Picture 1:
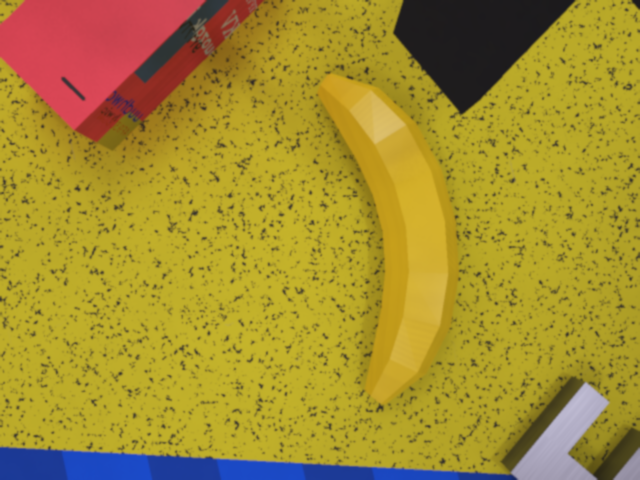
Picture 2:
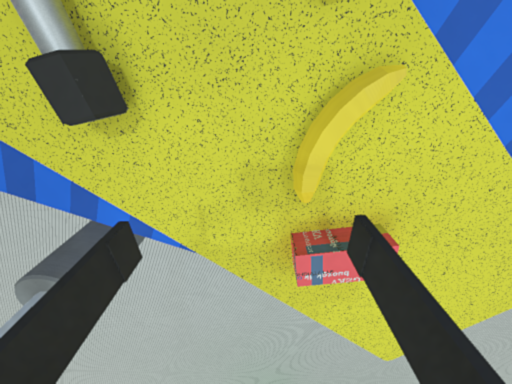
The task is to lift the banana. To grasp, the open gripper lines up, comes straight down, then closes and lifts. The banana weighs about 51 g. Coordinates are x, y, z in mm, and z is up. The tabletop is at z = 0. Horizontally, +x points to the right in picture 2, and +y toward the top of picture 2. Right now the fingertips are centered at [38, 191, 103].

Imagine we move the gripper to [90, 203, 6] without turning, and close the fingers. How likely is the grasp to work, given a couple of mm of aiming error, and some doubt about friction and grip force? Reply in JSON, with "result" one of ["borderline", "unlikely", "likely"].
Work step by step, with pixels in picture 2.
Open fingertips: [247, 157] and [367, 153]
Their height above the table: 6 mm
Way in: clear.
The fingers overlap it by 19 mm from their tips.
Width at the pads: 35 mm
Once gripped, the pads press on it about 5° from head-on.
Weight: about 51 g
Center of mass: [331, 136], 22 mm horizontally from the middle of where it's gripped
The pads can hold that.
Answer: {"result": "likely"}

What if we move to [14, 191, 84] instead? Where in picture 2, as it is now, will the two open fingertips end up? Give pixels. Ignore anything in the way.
[112, 217] and [294, 212]

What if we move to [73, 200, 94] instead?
[206, 216] and [413, 210]

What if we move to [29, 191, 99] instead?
[124, 234] and [329, 228]

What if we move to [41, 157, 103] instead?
[157, 285] and [342, 281]

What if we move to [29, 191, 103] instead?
[117, 239] and [330, 234]

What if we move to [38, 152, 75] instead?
[171, 256] and [322, 252]

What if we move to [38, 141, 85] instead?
[169, 277] and [323, 274]

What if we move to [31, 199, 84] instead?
[137, 206] and [327, 201]
